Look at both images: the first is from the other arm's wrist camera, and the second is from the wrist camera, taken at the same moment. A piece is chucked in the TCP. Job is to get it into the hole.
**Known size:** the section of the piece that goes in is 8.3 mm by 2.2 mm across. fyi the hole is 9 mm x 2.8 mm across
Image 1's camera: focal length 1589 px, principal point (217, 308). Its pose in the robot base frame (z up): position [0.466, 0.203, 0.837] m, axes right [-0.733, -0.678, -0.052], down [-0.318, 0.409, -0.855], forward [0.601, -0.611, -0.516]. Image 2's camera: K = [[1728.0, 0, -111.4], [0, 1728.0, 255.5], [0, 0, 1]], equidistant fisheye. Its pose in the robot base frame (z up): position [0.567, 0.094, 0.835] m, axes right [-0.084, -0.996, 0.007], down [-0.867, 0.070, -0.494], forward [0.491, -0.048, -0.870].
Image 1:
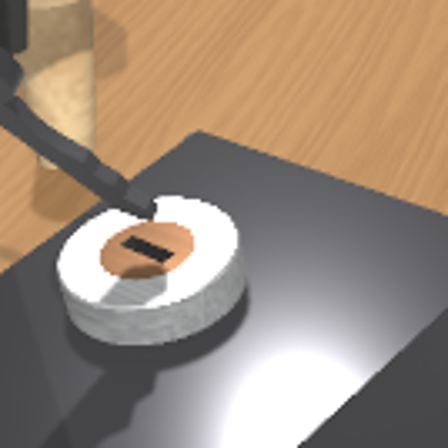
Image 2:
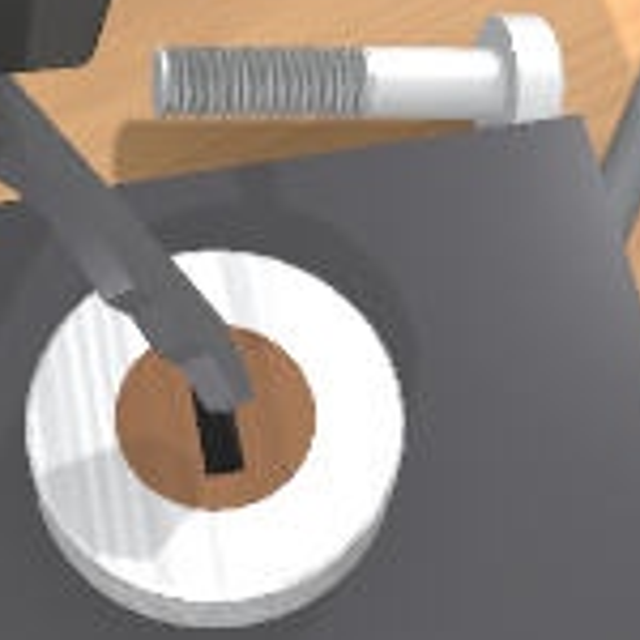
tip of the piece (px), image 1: (151, 214)
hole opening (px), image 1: (147, 249)
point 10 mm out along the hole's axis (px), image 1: (133, 193)
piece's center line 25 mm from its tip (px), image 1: (19, 118)
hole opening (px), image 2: (215, 415)
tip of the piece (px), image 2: (238, 392)
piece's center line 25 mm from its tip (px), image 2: (24, 153)
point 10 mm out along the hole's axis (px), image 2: (217, 355)
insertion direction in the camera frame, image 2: [0.16, 0.48, 0.87]
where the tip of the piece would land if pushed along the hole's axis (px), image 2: (236, 426)
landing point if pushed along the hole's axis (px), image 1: (158, 246)
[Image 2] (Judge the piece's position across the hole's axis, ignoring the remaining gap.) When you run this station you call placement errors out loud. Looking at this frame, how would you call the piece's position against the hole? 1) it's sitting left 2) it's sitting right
2
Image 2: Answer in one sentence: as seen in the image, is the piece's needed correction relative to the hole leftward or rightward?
Its needed correction is leftward.
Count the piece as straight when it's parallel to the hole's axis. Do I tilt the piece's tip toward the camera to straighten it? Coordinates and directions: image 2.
No.
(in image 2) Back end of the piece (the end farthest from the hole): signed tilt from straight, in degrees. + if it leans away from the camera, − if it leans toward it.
15.5°
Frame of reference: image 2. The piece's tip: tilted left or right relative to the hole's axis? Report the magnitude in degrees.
right, 31.7°
